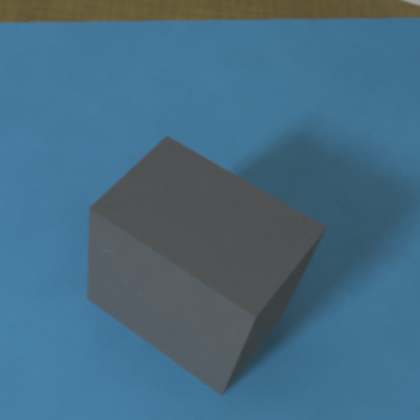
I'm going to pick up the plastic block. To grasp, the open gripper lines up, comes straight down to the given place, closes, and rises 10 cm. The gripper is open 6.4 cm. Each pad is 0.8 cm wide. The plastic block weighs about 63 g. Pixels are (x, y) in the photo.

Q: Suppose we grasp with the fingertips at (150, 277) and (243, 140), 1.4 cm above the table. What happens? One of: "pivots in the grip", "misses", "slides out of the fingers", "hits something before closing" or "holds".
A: hits something before closing
